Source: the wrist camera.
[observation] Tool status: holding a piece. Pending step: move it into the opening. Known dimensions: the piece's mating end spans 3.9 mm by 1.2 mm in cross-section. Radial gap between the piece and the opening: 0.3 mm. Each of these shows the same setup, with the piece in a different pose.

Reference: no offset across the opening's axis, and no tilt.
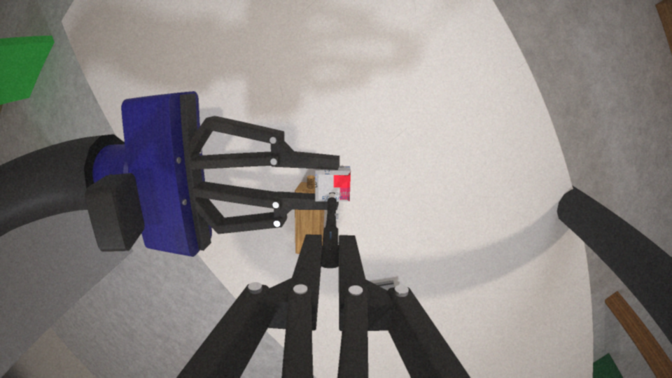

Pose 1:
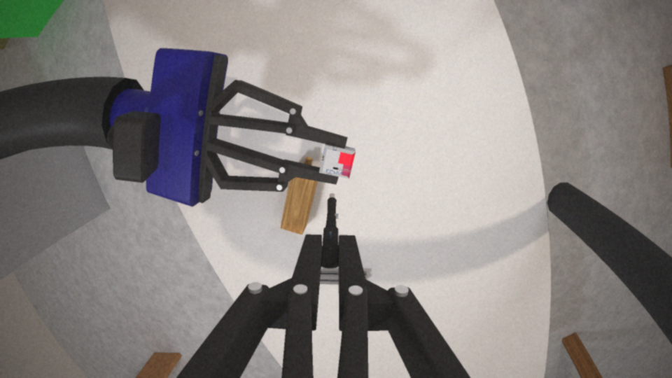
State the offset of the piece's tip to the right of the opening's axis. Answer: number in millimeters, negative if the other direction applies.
-2

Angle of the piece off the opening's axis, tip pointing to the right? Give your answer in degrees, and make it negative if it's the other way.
0

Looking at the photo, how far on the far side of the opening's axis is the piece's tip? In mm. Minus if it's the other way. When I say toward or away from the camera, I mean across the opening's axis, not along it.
10

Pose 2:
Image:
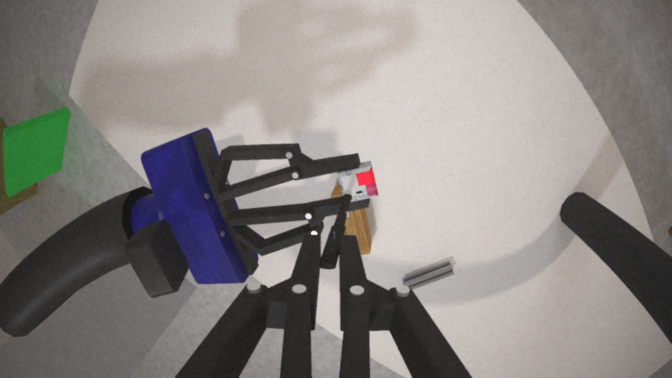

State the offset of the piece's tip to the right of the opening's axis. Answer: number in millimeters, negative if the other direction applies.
-7

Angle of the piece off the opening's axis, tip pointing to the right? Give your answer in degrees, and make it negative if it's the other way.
5

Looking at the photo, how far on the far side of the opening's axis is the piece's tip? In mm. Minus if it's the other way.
-2

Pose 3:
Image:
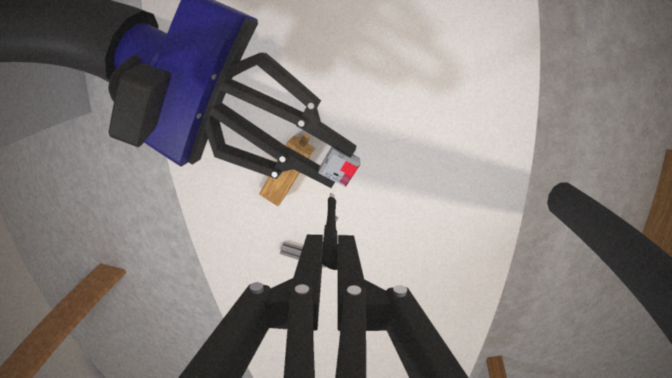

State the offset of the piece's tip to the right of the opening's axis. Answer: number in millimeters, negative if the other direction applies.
-2

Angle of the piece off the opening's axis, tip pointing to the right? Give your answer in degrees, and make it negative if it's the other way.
-1

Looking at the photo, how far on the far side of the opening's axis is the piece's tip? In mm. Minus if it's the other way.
3

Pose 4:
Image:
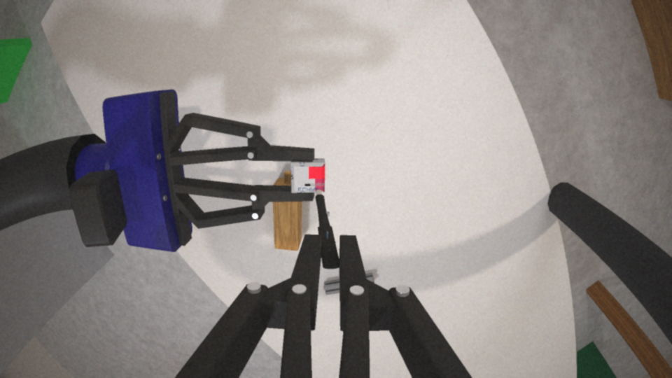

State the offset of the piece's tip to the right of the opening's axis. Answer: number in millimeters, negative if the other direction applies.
8

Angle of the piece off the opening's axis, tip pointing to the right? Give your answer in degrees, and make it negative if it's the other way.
-2

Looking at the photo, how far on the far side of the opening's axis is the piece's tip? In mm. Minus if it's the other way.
1

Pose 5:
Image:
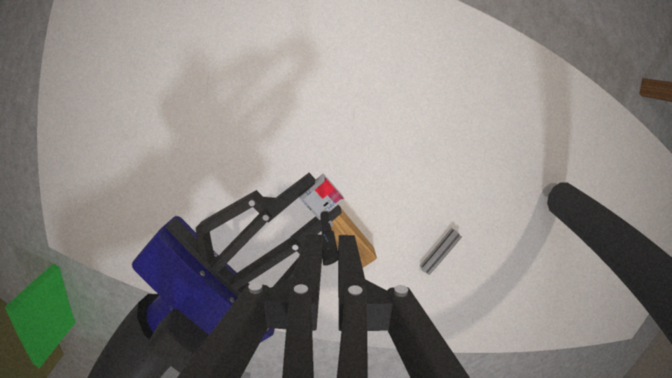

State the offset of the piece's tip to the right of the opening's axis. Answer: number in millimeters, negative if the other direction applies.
-2

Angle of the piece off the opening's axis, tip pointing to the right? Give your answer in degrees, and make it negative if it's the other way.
1

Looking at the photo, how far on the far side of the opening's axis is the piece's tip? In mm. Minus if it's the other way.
1

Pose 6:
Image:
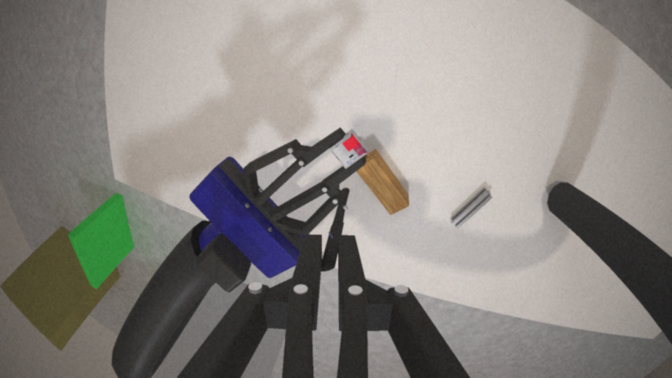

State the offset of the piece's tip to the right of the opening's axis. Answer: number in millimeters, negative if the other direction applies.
1

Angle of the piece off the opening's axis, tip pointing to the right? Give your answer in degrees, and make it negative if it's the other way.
1

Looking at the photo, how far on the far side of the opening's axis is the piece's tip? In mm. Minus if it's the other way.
0

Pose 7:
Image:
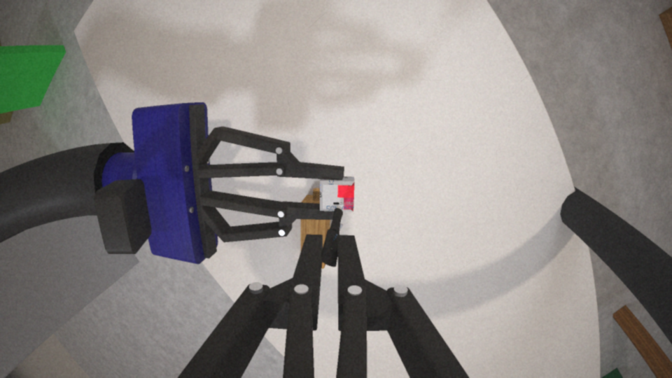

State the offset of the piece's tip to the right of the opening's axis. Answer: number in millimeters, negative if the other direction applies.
2

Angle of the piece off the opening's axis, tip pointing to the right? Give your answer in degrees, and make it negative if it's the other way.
2

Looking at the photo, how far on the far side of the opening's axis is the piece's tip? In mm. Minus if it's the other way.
1
